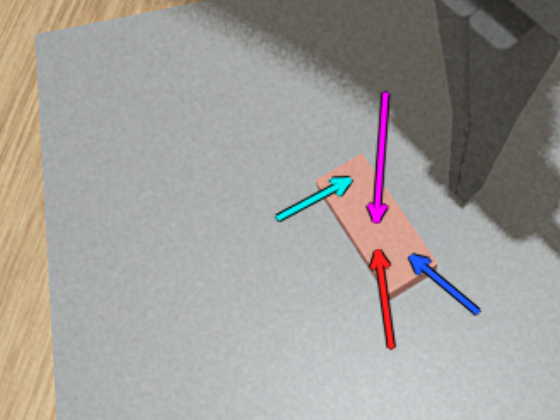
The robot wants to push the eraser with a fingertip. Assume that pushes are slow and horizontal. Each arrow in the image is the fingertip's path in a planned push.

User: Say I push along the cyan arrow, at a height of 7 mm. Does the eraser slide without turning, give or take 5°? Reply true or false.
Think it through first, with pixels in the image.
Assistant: The push goes from (278, 217) to (348, 180).
In the image, it goes mostly right.
The center of mass is at (375, 226).
The push's line passes above the center of mass.
Pushing right, above the center of mass, turns it clockwise.
Answer: false
